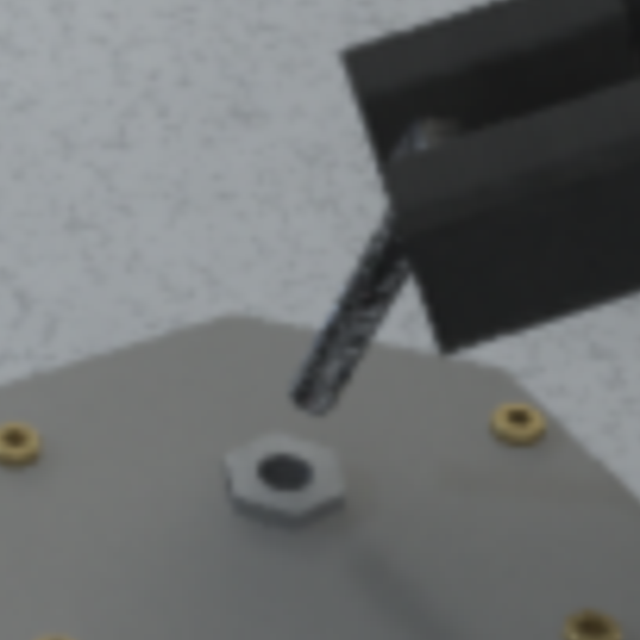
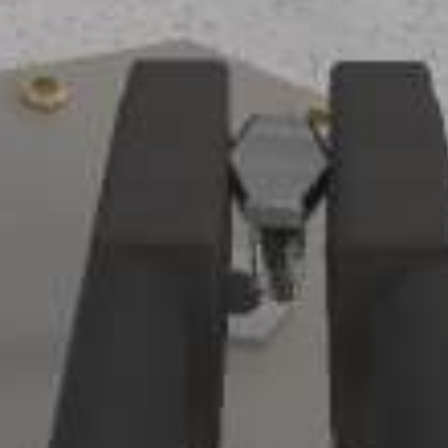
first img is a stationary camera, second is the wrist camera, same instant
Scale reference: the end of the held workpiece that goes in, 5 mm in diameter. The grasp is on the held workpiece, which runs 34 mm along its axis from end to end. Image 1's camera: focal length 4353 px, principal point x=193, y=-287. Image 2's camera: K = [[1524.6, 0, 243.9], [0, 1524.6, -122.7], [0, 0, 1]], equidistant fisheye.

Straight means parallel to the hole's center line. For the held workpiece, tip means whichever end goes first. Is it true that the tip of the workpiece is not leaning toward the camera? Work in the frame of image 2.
Yes
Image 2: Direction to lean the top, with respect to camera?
Away from the camera.
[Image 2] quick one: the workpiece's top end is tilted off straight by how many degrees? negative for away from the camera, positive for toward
+18.2°
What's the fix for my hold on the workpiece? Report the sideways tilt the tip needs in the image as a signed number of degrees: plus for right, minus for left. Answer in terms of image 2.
-3.7°
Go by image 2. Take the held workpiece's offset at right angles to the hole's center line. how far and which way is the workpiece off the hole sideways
3.8 mm right
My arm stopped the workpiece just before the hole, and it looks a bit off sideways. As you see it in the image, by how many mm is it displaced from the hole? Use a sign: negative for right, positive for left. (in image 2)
-3.8 mm
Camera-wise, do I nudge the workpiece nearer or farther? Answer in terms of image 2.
farther
